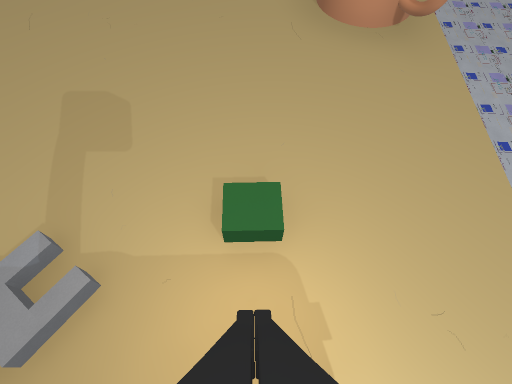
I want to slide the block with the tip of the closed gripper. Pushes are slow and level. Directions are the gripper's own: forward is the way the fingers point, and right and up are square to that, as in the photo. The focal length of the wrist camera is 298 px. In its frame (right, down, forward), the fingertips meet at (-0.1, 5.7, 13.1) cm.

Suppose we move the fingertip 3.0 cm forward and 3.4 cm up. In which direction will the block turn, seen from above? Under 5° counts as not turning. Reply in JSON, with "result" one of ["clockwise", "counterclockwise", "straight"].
{"result": "straight"}

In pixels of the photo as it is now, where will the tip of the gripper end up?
(252, 227)

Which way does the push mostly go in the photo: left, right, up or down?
up
